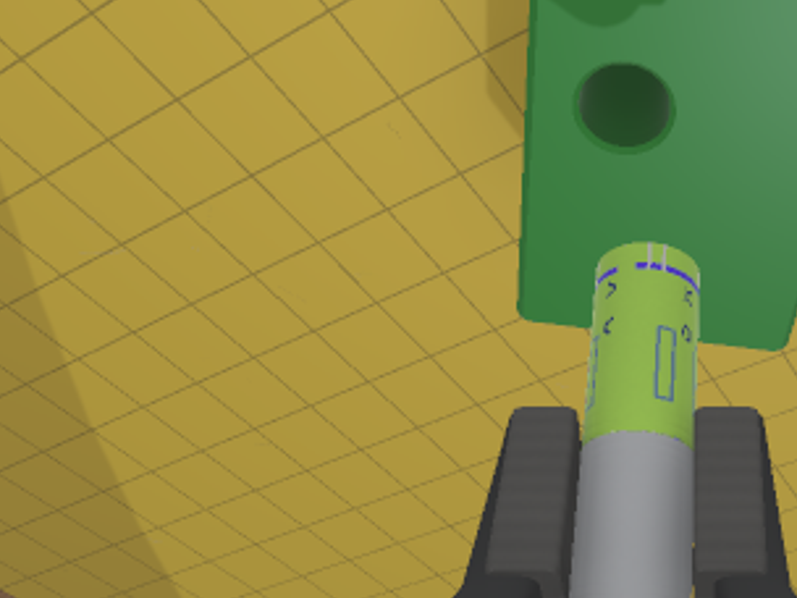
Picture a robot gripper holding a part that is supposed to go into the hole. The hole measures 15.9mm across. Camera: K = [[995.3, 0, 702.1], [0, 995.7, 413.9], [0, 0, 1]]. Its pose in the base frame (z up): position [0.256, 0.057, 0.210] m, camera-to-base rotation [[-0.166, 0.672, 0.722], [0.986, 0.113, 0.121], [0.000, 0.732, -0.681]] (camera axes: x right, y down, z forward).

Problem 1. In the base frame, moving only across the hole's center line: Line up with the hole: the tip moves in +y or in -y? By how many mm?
5.6 mm -y
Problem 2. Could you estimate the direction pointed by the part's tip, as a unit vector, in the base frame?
[-0.26, -0.02, -0.97]
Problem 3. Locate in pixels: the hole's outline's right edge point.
[670, 114]
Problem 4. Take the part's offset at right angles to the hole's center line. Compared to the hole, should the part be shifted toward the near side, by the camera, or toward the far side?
Toward the far side, 2.7 mm.
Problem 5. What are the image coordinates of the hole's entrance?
[624, 109]
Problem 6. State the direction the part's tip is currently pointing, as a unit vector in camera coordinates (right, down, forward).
[0.02, -0.88, 0.47]
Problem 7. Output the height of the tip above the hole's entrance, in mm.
46.6
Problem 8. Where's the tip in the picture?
[648, 272]
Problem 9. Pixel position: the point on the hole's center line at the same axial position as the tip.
[606, 283]
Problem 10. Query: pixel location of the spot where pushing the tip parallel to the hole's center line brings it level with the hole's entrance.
[658, 99]
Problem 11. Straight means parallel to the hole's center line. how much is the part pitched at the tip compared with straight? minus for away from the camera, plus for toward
+15°
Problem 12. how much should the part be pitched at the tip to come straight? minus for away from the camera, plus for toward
-15°
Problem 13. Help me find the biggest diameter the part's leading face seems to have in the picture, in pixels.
103
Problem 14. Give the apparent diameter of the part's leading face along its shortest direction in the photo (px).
61
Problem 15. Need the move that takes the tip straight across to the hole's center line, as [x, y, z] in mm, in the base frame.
[3.0, -5.6, 0.0]
